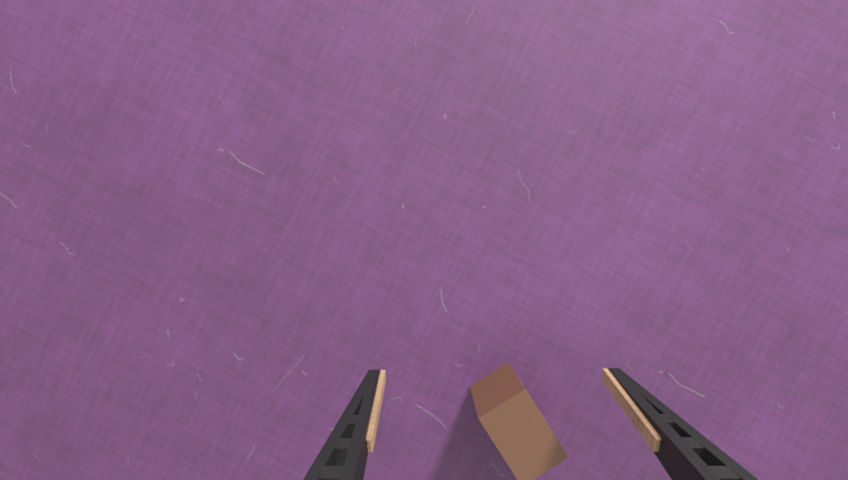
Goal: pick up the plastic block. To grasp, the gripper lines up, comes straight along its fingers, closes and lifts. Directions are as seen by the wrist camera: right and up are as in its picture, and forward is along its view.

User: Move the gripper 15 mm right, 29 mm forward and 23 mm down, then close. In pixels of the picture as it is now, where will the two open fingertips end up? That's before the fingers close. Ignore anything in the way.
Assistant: [428, 404] and [602, 403]

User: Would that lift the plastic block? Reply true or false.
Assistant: true
